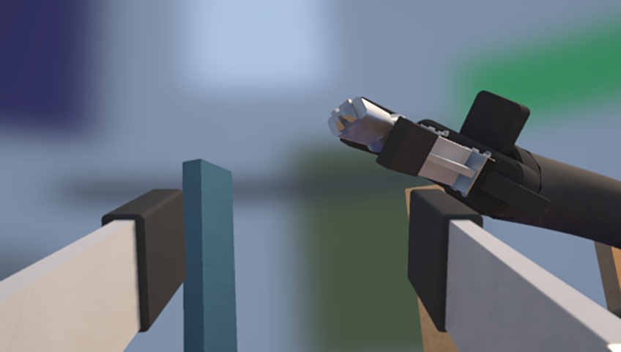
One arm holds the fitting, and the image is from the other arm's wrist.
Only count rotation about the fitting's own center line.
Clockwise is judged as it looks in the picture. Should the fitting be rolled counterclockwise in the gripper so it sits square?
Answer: yes

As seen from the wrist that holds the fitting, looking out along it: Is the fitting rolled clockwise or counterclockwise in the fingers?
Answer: counterclockwise

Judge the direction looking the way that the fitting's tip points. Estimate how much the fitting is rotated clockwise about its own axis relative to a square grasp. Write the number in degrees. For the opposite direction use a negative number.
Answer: -32
